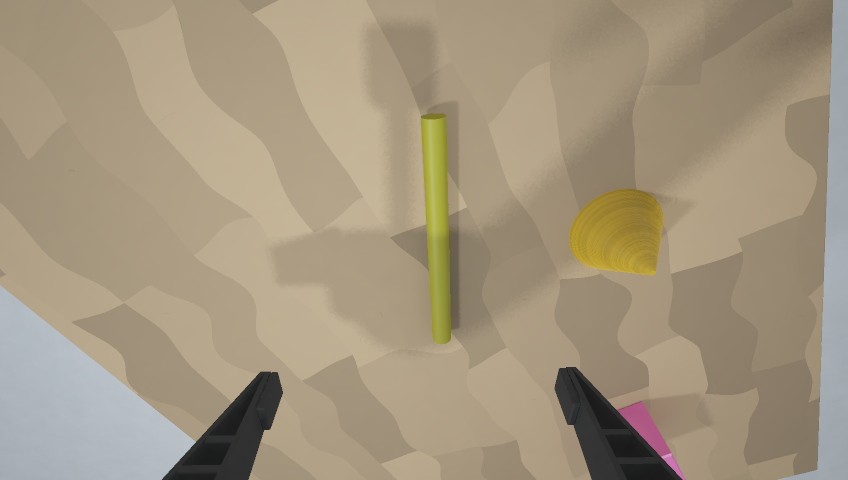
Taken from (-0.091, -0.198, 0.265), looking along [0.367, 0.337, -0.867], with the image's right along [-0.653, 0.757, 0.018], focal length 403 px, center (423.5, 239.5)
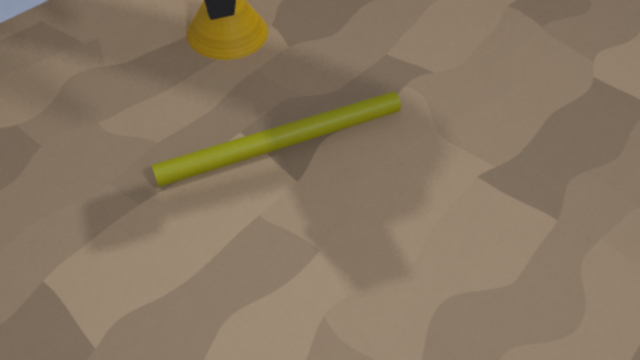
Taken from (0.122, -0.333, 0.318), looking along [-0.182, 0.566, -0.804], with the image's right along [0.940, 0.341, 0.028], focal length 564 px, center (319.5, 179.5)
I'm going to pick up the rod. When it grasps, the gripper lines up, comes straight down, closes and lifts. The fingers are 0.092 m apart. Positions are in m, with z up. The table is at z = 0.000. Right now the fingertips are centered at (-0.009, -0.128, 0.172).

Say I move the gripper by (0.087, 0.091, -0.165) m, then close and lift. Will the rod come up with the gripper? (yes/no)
yes

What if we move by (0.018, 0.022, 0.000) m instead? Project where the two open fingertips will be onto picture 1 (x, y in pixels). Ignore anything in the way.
(308, 434) and (557, 430)

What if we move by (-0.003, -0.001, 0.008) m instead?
(275, 395) and (569, 391)
